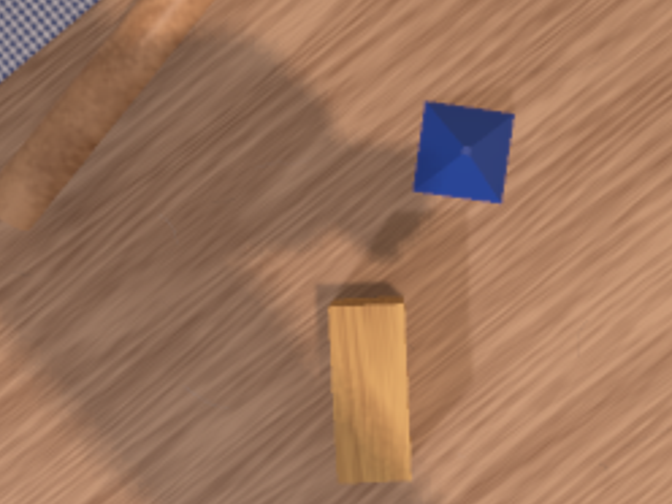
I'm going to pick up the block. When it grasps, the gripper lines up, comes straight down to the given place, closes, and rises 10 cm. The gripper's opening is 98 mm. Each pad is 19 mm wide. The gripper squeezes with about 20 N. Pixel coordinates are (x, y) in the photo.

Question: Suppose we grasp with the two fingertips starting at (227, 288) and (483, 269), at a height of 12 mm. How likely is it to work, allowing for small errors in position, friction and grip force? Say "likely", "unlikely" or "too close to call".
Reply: too close to call
